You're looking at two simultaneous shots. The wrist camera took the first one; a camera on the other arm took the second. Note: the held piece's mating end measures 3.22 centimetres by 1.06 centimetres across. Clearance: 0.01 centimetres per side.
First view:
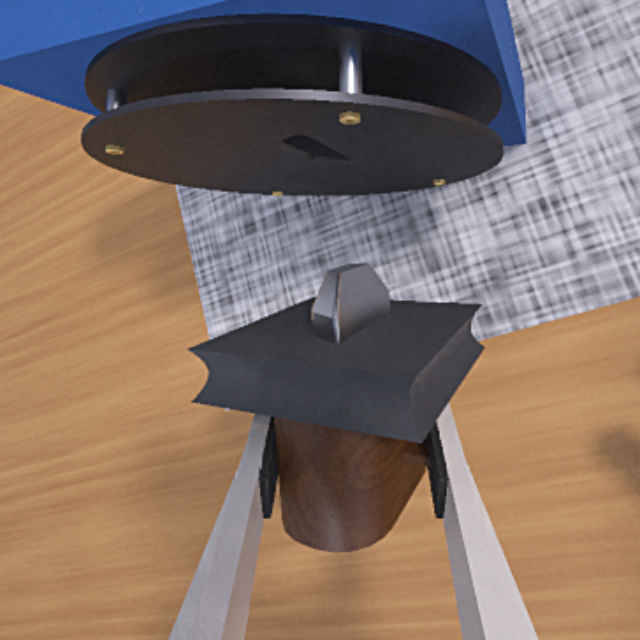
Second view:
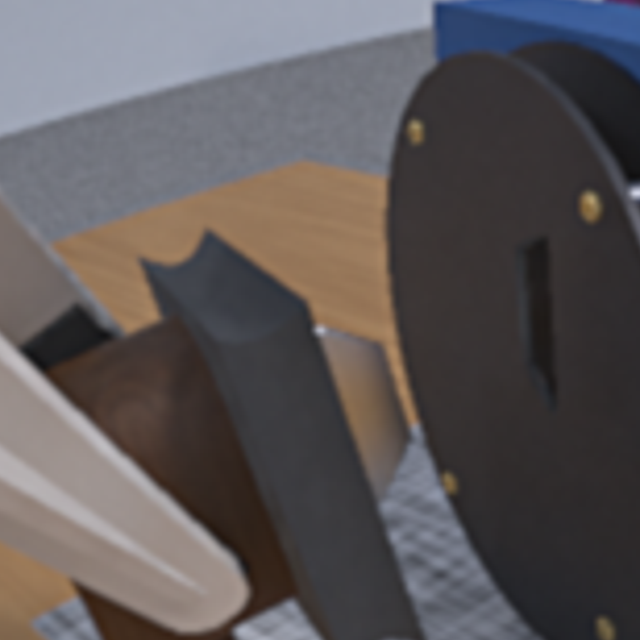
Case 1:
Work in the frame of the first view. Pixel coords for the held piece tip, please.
(346, 267)
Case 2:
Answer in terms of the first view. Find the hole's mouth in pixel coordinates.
(313, 152)
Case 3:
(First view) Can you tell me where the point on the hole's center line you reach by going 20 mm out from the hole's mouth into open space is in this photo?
(313, 225)
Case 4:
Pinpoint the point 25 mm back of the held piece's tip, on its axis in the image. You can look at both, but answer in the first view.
(352, 361)
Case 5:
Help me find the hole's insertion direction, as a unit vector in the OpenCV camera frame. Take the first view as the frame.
[0.00, -0.99, 0.11]
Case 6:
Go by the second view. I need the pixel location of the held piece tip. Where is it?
(392, 386)
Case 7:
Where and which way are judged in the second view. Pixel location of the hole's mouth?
(535, 317)
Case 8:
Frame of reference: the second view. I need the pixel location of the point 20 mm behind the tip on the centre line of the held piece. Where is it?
(280, 438)
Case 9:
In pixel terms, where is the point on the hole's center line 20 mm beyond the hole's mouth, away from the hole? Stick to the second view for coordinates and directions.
(432, 344)
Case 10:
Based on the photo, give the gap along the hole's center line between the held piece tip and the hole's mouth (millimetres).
31.3 mm
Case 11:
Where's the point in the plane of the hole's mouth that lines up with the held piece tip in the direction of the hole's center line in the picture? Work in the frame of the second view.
(561, 341)
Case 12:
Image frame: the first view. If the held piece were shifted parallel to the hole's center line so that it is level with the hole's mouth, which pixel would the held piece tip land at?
(346, 150)
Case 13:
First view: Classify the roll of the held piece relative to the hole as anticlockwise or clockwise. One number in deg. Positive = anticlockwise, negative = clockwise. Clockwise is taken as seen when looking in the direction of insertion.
3.6
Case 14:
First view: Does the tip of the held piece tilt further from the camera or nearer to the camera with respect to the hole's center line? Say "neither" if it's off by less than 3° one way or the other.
Nearer
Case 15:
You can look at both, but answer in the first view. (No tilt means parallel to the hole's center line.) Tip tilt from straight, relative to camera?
8.7° toward the camera.
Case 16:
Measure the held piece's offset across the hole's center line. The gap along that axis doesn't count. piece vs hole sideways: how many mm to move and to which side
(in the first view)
8.9 mm, left
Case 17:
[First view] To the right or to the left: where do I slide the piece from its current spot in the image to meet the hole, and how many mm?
To the left, 8.9 mm
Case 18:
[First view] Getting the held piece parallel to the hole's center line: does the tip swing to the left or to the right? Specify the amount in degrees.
Right, 4.1°
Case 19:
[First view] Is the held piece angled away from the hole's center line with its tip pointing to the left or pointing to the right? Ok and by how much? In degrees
Left, 4.1°
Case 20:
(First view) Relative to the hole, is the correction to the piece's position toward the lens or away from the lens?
Away from the lens
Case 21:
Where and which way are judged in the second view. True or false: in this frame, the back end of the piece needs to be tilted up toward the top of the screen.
True
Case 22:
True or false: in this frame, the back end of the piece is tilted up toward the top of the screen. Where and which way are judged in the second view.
False
